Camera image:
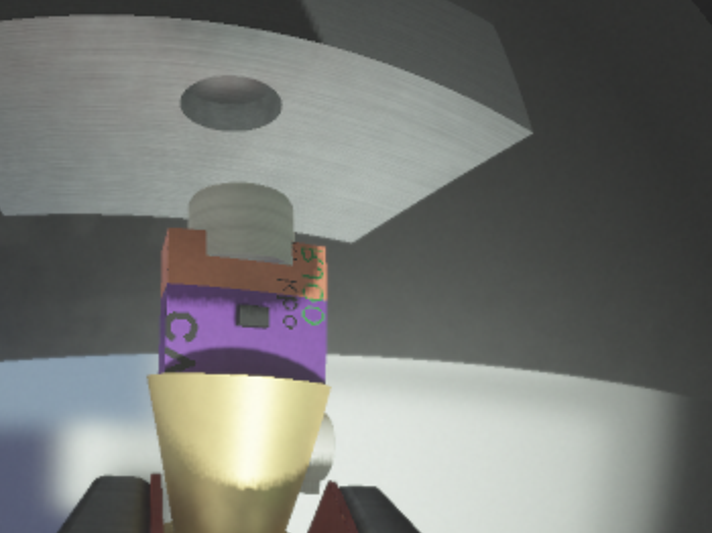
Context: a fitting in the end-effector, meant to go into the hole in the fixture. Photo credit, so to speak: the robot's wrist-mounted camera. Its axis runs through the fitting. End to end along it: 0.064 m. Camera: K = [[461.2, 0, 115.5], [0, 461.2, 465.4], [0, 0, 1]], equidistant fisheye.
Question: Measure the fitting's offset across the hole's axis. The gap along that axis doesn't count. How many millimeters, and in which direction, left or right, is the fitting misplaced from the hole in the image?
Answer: 0.7 mm, right

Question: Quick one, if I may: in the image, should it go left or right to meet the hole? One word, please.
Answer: left

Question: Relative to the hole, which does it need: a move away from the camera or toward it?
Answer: away
